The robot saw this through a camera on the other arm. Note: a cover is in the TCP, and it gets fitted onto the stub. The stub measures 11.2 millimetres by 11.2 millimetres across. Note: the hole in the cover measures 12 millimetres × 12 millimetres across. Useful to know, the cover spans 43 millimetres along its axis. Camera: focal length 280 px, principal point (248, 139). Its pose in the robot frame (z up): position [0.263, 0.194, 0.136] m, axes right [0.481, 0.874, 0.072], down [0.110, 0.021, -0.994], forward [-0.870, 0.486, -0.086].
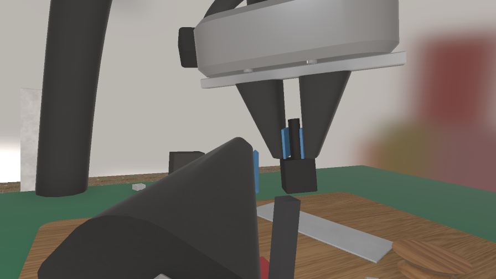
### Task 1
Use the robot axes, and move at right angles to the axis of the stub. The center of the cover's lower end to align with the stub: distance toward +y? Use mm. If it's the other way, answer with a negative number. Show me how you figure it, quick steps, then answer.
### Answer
Move to the right ≈ -6.2 mm, along [0.63, 0.77, 0.00]
Move further from the camera ≈ -0.9 mm, along [-0.77, 0.63, 0.00]
y: -6.2 × 0.77 + -0.9 × 0.63 = -5.3 mm
Answer: -5.3
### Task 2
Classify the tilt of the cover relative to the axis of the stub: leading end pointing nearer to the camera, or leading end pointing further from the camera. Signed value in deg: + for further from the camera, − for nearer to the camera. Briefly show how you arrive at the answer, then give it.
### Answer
If it were straight, the cover would be seen about 76° from end-on
It's seen about 78° from end-on
Its top leans 78 - 76 = 2° further from the camera, so its leading end points nearer to the camera
Answer: -2
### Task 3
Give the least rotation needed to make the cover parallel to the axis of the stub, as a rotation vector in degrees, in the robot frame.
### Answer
[-6, 7, 0]
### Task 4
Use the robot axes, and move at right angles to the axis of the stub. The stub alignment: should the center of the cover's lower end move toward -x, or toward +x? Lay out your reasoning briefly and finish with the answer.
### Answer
Move to the right ≈ -6.2 mm, along [0.63, 0.77, 0.00]
Move further from the camera ≈ -0.9 mm, along [-0.77, 0.63, 0.00]
x: -6.2 × 0.63 + -0.9 × -0.77 = -3.2 mm
Answer: -x
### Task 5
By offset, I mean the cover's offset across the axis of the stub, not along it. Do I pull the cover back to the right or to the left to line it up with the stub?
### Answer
left
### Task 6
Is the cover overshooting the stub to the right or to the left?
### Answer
right
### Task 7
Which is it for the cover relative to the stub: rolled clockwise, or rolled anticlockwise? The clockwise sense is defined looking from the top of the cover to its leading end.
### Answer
clockwise
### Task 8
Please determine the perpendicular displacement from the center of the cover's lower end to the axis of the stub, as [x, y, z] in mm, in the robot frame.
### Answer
[-3.2, -5.4, 0.0]
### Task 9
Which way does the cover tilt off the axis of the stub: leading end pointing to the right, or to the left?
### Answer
right
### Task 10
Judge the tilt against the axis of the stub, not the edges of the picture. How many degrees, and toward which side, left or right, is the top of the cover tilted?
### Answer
9 degrees, left
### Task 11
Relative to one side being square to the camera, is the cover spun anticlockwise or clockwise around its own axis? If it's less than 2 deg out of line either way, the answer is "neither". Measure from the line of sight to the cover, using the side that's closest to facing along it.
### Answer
anticlockwise
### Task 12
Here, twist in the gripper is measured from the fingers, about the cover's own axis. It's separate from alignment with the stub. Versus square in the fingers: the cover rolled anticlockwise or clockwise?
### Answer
anticlockwise
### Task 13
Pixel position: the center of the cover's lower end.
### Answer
(298, 189)
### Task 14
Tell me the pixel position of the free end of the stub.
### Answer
(287, 198)
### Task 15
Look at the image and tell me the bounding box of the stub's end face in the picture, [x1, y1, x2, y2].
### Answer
[274, 195, 300, 202]
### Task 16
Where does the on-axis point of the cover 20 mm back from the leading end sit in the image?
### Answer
(296, 156)
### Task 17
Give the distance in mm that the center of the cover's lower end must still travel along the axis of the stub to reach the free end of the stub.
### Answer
6.1 mm
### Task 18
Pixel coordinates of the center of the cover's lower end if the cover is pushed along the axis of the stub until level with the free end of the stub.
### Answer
(298, 199)
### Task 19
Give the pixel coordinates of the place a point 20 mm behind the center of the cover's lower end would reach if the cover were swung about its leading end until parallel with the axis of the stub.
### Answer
(301, 156)
